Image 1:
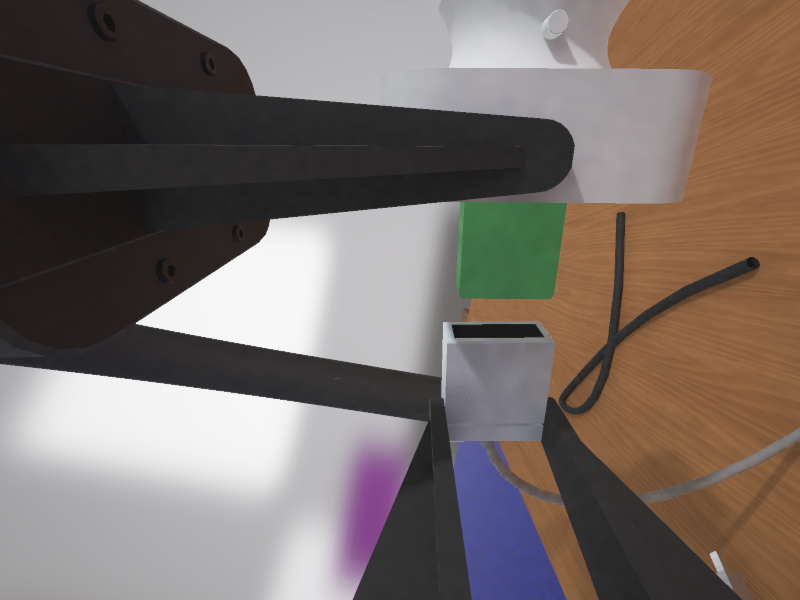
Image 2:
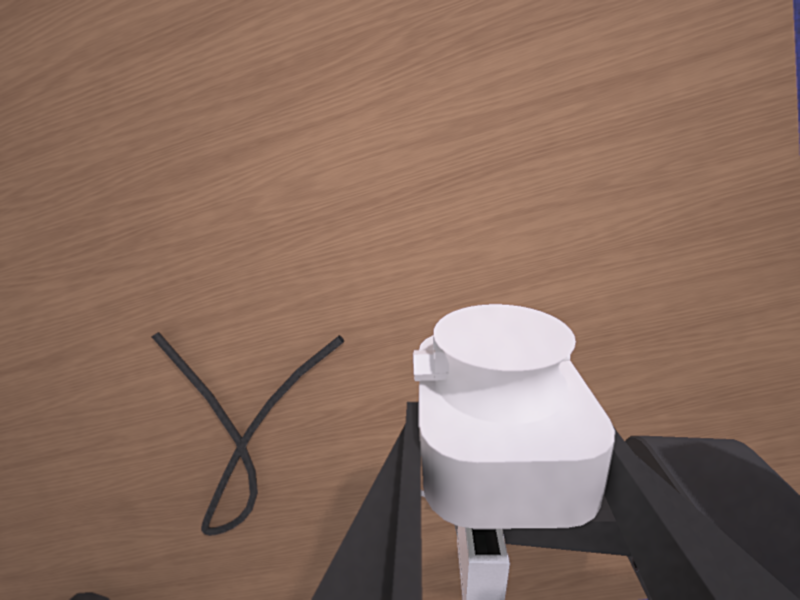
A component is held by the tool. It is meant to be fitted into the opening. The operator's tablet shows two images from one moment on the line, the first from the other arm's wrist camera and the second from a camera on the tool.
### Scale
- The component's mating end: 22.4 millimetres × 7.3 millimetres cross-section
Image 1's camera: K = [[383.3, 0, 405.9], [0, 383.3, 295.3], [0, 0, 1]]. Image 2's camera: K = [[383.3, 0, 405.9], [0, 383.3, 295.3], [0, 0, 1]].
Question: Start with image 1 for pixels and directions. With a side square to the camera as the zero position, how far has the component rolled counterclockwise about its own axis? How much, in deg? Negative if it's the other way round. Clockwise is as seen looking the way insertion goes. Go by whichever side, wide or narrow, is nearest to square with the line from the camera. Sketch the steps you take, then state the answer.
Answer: Across its tip, its midline runs from (459, 293) to (545, 294)
Square to the camera, that would run from (459, 290) to (547, 298)
So it's rolled about 15° counterclockwise
Answer: 15
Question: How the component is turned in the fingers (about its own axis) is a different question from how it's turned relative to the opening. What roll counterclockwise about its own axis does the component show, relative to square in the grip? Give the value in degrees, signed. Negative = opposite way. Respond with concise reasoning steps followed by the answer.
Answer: Across its tip, its midline runs from (459, 293) to (545, 294)
Square in the fingers, that would run from (459, 293) to (545, 294)
So it's rolled about 0°
Answer: 0
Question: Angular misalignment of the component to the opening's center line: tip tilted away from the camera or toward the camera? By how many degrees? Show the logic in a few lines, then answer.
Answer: Tip at (502, 294)
50 mm back along its center line: (525, 62)
If it were straight, that would be at (522, 60)
The difference has a component of 1.7 px away from the camera
At about 0.95 px/mm, that's 1.7 / 0.95 = 1.8 mm
Its tail end leans asin(1.8 / 50) = 2° that way, so its tip points toward the camera
Answer: 2 deg toward
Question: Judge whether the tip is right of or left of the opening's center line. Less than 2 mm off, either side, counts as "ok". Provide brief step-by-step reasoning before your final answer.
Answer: Tip at (502, 294), opening at (496, 330)
Gap along the axis ≈ 11.7 mm
Pushed straight in, it lands at (499, 336)
Its miss has a component of 3.1 px right
Scale that way ≈ 3.92 px/mm
Offset = 3.1 / 3.92 = 0.8 mm
Answer: ok
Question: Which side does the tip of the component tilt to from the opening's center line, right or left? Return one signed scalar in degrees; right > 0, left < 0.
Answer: -1
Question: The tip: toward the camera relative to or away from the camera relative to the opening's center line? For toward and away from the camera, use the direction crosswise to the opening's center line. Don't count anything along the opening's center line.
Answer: toward
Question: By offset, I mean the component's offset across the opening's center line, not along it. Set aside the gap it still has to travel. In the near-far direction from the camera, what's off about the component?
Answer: It's too near the camera.
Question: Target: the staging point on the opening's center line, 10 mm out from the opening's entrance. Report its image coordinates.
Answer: (499, 295)
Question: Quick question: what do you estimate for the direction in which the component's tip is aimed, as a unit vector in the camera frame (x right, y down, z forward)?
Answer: [-0.01, 0.94, 0.34]
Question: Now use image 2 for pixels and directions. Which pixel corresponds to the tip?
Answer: (493, 495)
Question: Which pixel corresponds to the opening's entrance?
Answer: (482, 520)
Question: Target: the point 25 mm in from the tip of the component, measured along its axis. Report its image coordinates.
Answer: (496, 434)
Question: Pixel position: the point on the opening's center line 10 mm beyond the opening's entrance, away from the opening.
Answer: (484, 499)
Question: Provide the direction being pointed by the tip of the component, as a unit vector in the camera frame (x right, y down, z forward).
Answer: [0.05, 0.92, 0.38]
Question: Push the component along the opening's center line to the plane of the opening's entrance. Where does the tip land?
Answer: (491, 520)
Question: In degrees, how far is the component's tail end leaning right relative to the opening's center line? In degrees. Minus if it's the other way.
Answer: -2
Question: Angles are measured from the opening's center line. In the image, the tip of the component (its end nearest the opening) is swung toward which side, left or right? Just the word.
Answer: right
